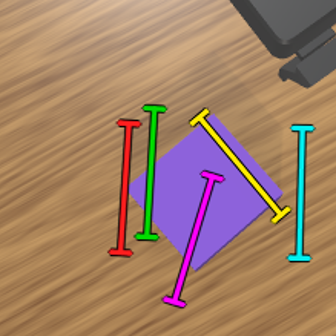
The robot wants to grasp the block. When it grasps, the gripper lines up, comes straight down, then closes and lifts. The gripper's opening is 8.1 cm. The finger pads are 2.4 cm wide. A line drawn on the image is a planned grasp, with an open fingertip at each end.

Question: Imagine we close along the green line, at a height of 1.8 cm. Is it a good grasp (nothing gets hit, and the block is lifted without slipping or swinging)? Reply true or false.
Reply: false
